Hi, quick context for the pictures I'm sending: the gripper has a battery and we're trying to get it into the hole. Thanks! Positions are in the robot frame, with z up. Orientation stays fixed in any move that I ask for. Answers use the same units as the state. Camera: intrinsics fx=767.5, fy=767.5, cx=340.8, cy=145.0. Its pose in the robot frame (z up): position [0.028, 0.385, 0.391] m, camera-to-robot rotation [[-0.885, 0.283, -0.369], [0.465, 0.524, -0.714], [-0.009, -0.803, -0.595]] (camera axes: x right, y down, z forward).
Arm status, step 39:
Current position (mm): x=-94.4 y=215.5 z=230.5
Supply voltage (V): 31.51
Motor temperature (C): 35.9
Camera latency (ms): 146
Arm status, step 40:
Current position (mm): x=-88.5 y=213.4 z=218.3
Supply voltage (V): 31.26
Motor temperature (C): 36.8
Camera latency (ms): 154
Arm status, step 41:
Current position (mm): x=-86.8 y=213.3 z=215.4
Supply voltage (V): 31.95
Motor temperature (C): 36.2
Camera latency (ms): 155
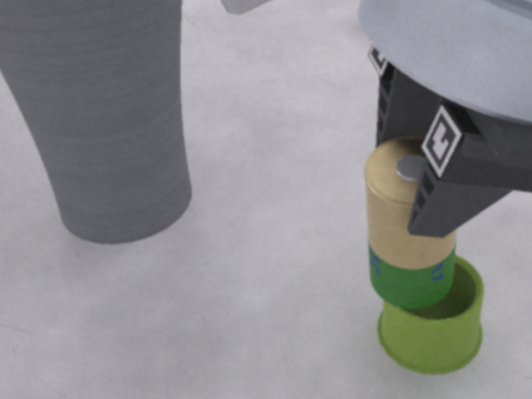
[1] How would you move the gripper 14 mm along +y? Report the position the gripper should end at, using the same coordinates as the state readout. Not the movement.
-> x=-86.8 y=227.3 z=215.4
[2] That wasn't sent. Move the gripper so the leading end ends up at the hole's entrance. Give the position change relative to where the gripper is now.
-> x=-6.4 y=6.7 z=-2.5
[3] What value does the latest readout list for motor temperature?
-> 36.2 C
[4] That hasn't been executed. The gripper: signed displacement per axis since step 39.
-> x=7.6 y=-2.2 z=-15.1
